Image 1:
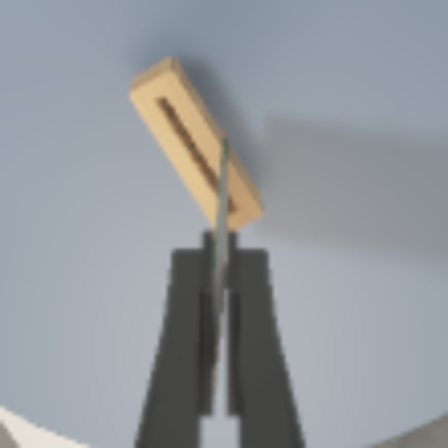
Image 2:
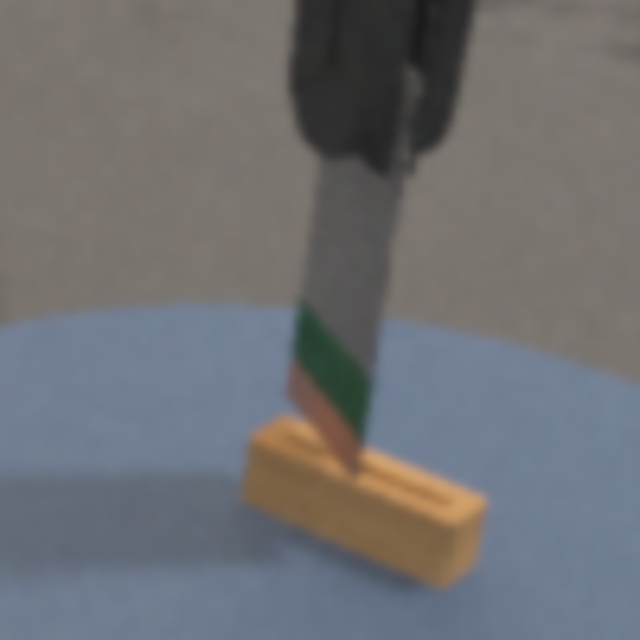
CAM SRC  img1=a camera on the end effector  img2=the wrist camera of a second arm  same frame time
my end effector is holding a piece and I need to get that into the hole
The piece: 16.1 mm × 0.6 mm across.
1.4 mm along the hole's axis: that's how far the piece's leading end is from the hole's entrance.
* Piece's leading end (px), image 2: (321, 436)
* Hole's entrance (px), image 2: (366, 468)
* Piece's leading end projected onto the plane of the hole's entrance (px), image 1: (220, 187)
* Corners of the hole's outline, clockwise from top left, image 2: (284, 437), (291, 432), (451, 499), (444, 504)
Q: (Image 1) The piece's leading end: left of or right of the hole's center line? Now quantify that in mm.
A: 3 mm right
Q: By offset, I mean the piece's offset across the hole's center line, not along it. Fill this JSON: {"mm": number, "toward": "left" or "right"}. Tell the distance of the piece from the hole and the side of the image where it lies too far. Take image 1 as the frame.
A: {"mm": 3, "toward": "right"}
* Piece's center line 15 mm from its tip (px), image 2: (343, 283)
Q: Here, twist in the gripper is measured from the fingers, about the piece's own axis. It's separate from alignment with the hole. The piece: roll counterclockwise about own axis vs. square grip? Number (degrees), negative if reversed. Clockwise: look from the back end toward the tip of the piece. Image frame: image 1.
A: -4
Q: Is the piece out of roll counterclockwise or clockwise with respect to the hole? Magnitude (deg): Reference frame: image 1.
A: 35° clockwise
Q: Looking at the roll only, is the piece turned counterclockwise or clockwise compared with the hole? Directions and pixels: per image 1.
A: Clockwise
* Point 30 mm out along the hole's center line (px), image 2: (416, 151)
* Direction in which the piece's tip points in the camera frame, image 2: [-0.13, 0.89, 0.44]
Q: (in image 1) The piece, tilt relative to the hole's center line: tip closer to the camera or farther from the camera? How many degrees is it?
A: 0°
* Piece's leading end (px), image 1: (220, 191)
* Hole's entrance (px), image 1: (197, 155)
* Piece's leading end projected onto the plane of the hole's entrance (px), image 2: (319, 449)
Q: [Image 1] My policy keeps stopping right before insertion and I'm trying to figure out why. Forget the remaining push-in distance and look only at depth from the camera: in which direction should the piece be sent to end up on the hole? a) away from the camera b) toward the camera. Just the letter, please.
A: b
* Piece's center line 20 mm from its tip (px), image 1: (220, 256)
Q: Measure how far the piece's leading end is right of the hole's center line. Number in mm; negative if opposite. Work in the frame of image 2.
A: -4
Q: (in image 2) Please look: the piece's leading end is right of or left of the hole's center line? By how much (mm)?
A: 4 mm left
